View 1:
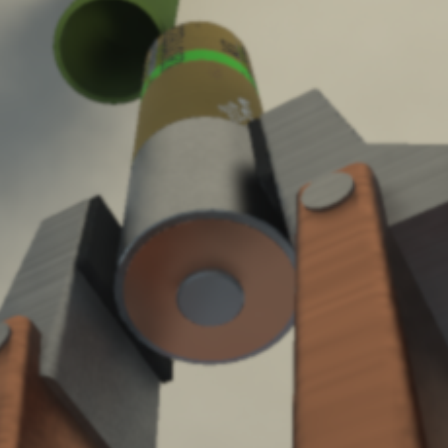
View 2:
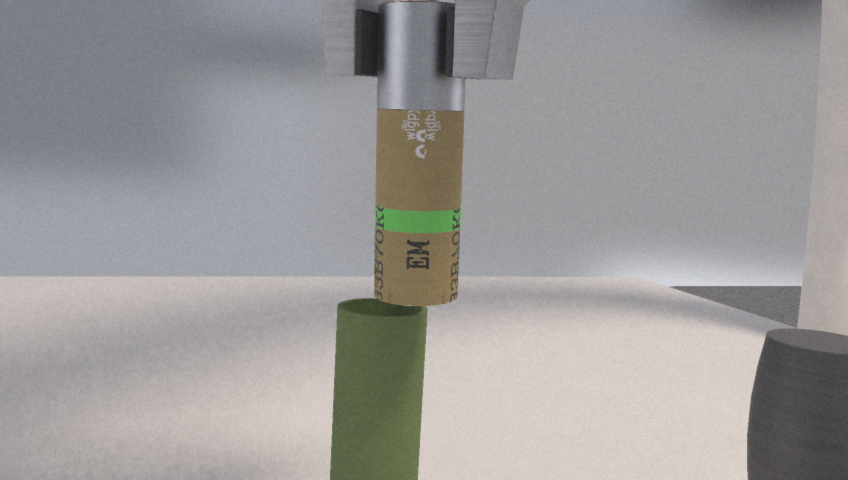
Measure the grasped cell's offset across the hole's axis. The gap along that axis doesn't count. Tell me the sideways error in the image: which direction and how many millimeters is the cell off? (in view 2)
Right, 8 mm
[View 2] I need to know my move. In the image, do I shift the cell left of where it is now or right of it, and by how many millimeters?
Left of it, 8 mm
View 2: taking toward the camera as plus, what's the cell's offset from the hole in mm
+16 mm
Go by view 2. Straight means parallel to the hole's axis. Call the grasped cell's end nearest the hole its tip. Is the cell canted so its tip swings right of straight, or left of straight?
Right
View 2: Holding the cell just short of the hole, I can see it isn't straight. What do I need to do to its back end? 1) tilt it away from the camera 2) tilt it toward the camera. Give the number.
1
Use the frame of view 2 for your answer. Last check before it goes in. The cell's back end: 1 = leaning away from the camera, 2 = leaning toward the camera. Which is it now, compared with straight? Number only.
2
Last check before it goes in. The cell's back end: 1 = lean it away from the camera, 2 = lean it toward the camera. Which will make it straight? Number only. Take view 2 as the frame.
1
